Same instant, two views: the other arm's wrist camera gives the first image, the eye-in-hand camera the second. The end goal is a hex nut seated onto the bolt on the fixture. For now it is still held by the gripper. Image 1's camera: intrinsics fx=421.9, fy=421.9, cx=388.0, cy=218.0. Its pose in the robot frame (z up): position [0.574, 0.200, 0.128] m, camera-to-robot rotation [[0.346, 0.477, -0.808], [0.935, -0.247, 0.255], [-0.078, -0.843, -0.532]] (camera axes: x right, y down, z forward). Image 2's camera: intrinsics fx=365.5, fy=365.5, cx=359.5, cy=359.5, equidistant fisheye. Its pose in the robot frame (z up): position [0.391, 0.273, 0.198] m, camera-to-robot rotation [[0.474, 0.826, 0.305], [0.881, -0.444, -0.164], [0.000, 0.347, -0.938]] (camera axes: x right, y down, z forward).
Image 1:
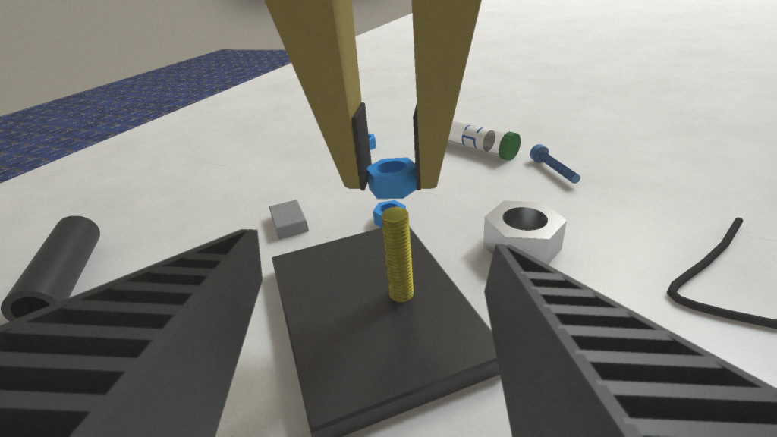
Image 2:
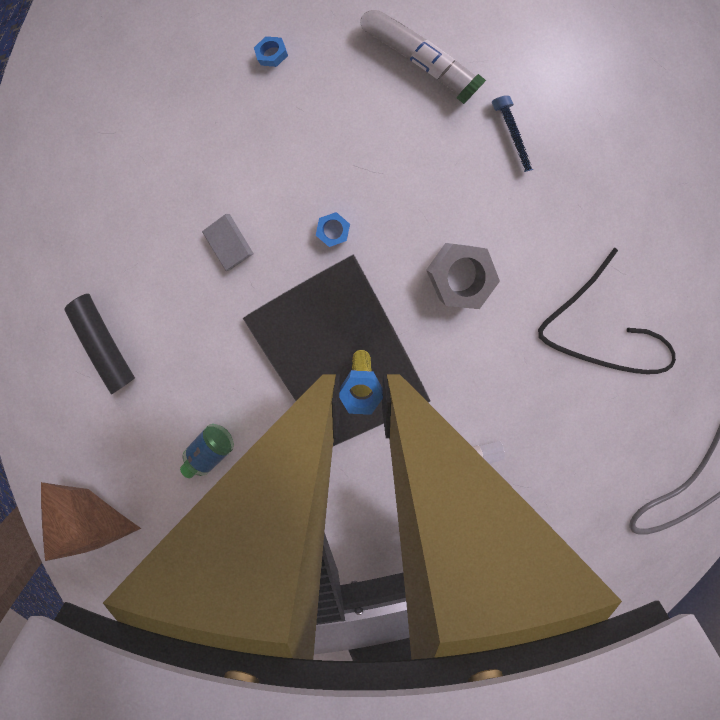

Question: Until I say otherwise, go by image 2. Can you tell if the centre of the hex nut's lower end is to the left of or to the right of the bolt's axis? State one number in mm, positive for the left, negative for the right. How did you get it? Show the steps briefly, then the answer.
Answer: Leading end at (361, 388), bolt at (361, 387)
Gap along the axis ≈ 8.2 mm
Pushed straight on, it lands at (361, 380)
Its miss has a component of 0.2 px to the left
Scale that way ≈ 2.23 px/mm
Offset = 0.2 / 2.23 = 0.1 mm
So: +0.1
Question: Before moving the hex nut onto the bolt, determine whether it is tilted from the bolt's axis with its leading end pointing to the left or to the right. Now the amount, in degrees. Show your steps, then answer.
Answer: Leading end at (361, 388)
10 mm back along its center line: (360, 397)
If it were straight, that would be at (361, 398)
The difference has a component of 1.1 px to the left
At about 2.49 px/mm, that's 1.1 / 2.49 = 0.4 mm
Its rear end leans asin(0.4 / 10) = 2° that way, so its leading end points to the right
So: 2 deg right
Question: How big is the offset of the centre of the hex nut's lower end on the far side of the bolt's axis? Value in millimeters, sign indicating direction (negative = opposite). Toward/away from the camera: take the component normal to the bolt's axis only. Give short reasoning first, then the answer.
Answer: Image 2: leading end at (361, 388), bolt at (361, 387)
Image 1: leading end at (394, 188), bolt at (394, 213)
Let g be the gap along the axis, d the offset away from image 2's camera, and s the offset to the right in image 2
s ≈ -0.1 mm
In image 2 it looks 0.3 mm out along the axis: 0.42 g + 0.91 d = 0.3
In image 1 it looks 8.7 mm out along the axis: 0.85 g - 0.52 d - 0.08 s = 8.7
Solving: g = 8.1 mm, d = -3.4 mm
So: -3.4
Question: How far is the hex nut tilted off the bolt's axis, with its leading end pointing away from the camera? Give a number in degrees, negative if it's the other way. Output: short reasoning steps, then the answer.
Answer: Leading end at (361, 388)
10 mm back along its center line: (360, 397)
If it were straight, that would be at (361, 398)
The difference has a component of 0.9 px nearer to the camera
At about 2.23 px/mm, that's 0.9 / 2.23 = 0.4 mm
Its rear end leans asin(0.4 / 10) = 2° that way, so its leading end points further from the camera
So: +2
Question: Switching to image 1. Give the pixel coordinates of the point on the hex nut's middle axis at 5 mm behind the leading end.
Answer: (392, 176)
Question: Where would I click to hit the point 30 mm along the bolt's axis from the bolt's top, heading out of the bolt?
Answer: (388, 134)
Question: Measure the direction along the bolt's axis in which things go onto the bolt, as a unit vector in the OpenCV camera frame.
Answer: [0.08, 0.84, 0.53]
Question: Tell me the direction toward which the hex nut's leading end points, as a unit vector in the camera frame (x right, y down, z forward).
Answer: [0.12, 0.86, 0.49]
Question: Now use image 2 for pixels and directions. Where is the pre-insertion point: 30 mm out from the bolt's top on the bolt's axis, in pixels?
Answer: (362, 420)
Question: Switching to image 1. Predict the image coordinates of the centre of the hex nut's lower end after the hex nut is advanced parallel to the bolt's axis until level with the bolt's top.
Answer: (395, 208)
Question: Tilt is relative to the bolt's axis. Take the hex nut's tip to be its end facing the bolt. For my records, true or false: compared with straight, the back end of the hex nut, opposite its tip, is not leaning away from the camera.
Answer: False
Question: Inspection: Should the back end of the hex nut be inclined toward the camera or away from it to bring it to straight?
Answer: The back end should be inclined 3° toward the camera.
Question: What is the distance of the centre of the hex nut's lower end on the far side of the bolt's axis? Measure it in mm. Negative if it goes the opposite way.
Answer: +3.3
